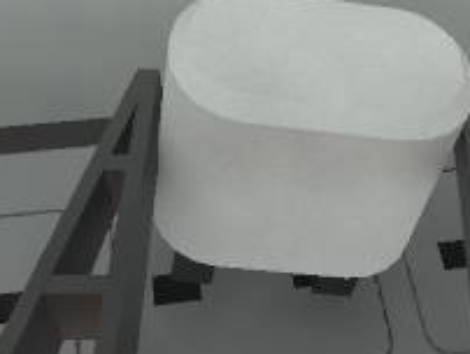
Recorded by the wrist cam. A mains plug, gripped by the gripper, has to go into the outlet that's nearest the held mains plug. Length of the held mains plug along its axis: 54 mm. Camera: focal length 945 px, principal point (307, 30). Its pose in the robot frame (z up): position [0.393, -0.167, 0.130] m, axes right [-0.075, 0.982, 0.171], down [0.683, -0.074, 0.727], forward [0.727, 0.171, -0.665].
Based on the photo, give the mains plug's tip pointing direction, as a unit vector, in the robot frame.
[0.99, -0.11, 0.00]
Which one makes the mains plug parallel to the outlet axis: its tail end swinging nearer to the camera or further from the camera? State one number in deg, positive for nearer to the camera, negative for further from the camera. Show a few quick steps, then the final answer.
Tip at (261, 278)
50 mm back along its center line: (322, 69)
If it were straight, that would be at (278, 71)
The difference has a component of 6.1 px further from the camera
At about 6.35 px/mm, that's 6.1 / 6.35 = 1.0 mm
Its tail end leans asin(1.0 / 50) = 1° that way, so its tip points nearer to the camera
=> 1
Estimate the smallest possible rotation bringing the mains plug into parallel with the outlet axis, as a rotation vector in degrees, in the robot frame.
[0, 0, 6]
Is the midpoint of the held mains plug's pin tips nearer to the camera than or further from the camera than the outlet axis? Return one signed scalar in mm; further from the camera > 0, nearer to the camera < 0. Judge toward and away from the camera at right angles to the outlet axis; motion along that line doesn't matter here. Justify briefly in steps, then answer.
Tip at (261, 278), outlet at (246, 279)
Gap along the axis ≈ 1.6 mm
Pushed straight in, it lands at (261, 283)
Its miss has a component of 3.3 px nearer to the camera
Scale that way ≈ 5.75 px/mm
Offset = 3.3 / 5.75 = 0.6 mm
=> -0.6
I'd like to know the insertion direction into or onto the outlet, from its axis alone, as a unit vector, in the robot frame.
[1.00, 0.00, 0.00]
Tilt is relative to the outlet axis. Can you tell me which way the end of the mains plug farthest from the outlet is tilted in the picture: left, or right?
Right
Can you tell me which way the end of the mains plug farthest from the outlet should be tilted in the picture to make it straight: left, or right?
Left
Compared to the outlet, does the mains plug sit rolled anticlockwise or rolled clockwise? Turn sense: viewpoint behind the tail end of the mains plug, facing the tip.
Clockwise
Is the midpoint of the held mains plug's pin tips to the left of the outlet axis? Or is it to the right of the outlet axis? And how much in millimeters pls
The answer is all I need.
Right, 2.4 mm
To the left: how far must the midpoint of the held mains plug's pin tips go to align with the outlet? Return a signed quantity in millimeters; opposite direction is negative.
2.4
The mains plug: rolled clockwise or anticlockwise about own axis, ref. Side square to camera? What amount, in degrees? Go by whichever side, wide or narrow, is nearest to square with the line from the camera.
Anticlockwise, 13 degrees
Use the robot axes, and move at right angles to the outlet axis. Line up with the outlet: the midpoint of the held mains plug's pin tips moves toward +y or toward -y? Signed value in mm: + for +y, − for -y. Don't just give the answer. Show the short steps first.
Move to the right ≈ -2.4 mm, along [0.00, 0.98, 0.20]
Move further from the camera ≈ 0.6 mm, along [0.00, 0.20, -0.98]
y: -2.4 × 0.98 + 0.6 × 0.2 = -2.2 mm
=> -2.2
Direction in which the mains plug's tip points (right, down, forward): [-0.18, 0.69, 0.71]
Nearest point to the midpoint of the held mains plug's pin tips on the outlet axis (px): (246, 274)
